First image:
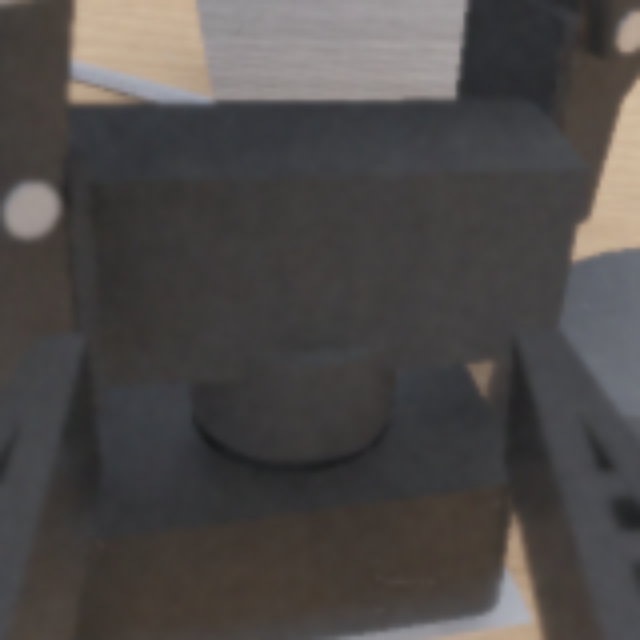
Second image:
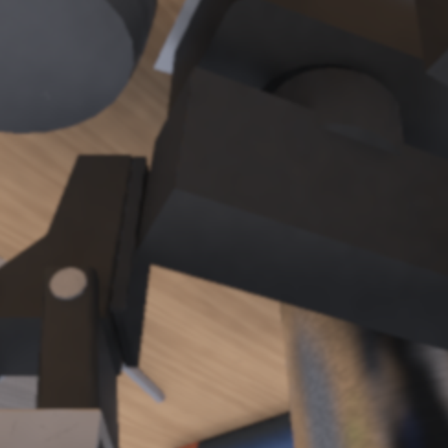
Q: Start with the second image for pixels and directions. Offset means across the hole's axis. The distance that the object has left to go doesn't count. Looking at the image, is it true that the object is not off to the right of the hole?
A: No
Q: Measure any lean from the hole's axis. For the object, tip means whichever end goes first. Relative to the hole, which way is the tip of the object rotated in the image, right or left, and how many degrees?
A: Right, 3 degrees
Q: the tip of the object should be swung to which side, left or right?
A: left
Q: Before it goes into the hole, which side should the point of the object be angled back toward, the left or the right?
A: It should be angled back toward the left.
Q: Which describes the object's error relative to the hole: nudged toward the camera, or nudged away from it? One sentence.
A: It's nudged toward the camera.
